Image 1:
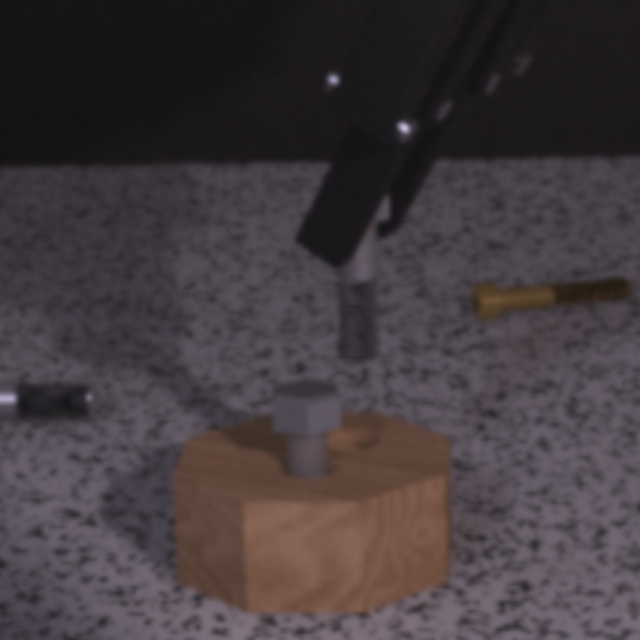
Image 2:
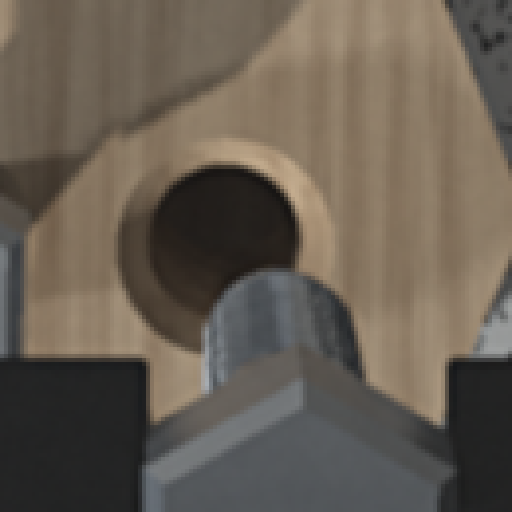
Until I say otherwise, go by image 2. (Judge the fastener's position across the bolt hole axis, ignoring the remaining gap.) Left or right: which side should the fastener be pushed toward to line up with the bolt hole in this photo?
left
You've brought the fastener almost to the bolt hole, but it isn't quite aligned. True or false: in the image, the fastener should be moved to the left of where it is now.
True
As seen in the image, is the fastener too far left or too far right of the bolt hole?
Too far right
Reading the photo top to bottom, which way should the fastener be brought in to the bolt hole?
Toward the top
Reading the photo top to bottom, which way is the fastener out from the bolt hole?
Toward the bottom
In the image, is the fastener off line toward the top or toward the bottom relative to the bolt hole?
Toward the bottom
